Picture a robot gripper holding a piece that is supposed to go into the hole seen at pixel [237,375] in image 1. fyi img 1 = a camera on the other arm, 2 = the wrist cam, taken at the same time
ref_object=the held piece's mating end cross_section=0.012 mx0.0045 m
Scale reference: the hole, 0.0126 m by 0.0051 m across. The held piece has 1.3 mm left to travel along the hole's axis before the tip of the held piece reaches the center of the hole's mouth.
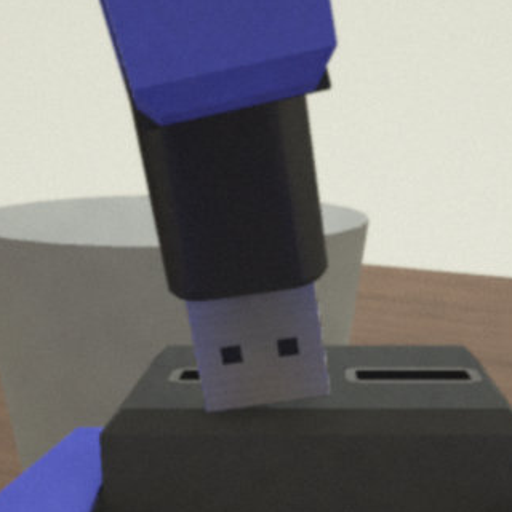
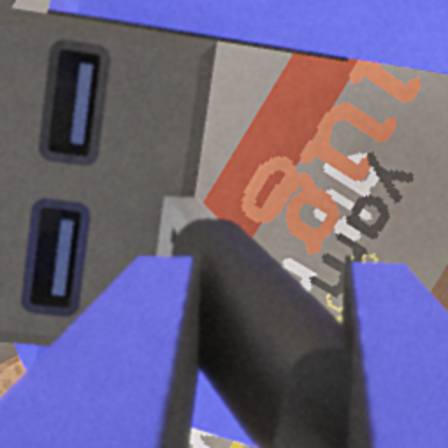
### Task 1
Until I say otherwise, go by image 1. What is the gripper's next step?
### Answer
Swing the piece's back end 8° right and 12° to the far side, pivoting on its tip. Turn it 2° clockwise, as seen from its back end. Shift the piece 3 mm left and 15 mm to the far side. Then guide it straight in.

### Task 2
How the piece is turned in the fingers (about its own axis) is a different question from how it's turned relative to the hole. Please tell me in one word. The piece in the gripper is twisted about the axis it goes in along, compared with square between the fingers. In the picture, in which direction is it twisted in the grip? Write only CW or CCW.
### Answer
CW

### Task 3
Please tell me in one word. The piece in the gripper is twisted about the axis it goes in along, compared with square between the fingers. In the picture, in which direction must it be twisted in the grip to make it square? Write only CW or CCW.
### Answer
CCW

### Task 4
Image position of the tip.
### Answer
x=268, y=395

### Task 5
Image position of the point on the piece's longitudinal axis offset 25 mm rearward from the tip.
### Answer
x=225, y=136

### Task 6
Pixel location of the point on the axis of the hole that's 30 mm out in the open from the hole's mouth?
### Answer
x=231, y=91

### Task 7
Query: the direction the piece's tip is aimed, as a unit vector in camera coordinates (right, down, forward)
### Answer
[0.13, 0.87, 0.47]

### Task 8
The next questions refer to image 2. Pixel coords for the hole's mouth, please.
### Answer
x=55, y=258

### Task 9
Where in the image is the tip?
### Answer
x=175, y=242

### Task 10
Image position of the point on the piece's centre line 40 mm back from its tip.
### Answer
x=294, y=381

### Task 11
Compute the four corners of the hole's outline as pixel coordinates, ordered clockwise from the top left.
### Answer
x=40, y=206, x=82, y=211, x=70, y=309, x=29, y=304

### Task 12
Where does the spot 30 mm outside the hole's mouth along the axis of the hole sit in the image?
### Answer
x=54, y=318

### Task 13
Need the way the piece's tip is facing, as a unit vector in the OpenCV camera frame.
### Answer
[-0.36, -0.37, 0.86]

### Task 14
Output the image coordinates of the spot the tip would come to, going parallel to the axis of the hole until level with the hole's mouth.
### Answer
x=174, y=240

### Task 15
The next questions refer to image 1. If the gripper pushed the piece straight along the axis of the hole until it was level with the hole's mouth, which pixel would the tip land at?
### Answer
x=268, y=407
